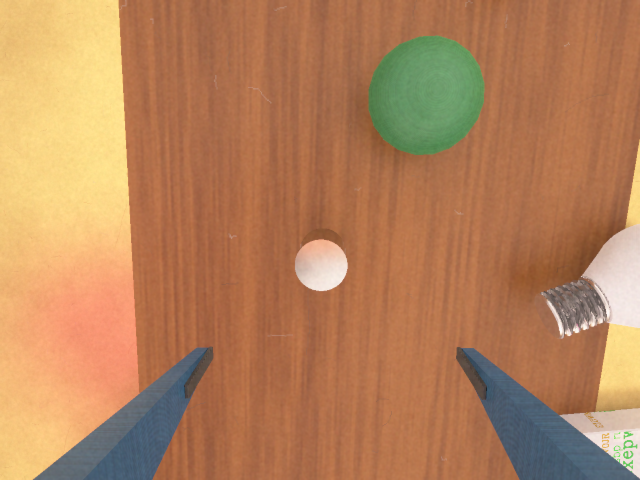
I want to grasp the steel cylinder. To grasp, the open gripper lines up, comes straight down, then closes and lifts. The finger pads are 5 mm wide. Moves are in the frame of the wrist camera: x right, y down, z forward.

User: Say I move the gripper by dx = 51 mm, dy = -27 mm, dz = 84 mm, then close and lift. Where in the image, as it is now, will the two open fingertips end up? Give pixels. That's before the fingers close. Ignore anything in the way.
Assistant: [337, 267] and [498, 266]

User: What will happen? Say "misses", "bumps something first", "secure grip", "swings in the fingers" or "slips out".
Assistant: bumps something first
